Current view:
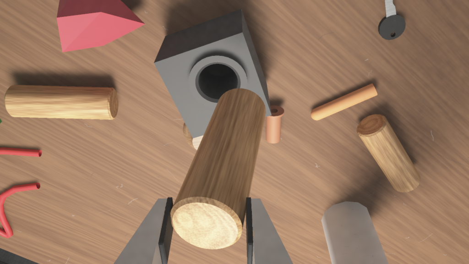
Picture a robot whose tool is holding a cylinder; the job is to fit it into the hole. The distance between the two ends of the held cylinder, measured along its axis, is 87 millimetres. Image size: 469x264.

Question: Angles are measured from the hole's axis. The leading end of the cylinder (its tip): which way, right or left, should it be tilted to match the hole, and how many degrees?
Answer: Left, 10°

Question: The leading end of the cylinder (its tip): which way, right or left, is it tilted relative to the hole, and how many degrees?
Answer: Right, 10°

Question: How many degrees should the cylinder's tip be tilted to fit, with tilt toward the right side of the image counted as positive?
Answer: -10°

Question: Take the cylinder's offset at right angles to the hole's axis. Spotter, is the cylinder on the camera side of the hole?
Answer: Yes

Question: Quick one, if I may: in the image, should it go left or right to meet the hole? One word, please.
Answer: left

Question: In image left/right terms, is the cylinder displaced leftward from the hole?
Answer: No
